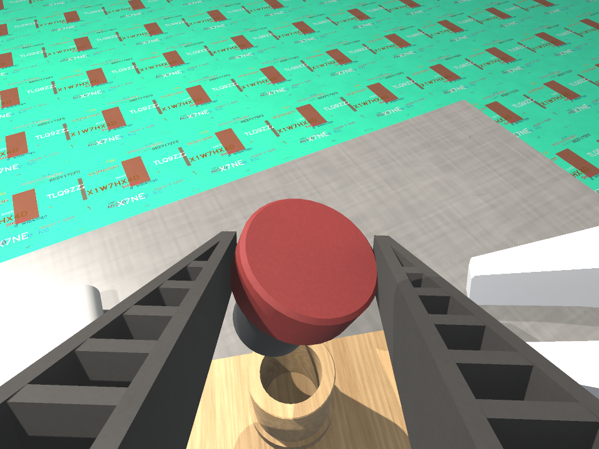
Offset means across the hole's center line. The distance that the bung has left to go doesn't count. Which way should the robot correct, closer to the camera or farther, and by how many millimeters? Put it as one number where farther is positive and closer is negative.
+2 mm
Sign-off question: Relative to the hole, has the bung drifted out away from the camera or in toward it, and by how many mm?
In toward the camera, 2 mm
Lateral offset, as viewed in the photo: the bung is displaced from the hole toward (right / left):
Left
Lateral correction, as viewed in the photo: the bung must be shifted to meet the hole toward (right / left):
Right
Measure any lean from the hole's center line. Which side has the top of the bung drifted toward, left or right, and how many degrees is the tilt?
Right, 18°
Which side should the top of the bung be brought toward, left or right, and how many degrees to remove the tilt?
Left, 18°
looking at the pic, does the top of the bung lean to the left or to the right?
right
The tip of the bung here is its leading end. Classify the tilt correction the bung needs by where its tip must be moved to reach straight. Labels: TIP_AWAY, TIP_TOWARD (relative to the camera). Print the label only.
TIP_TOWARD
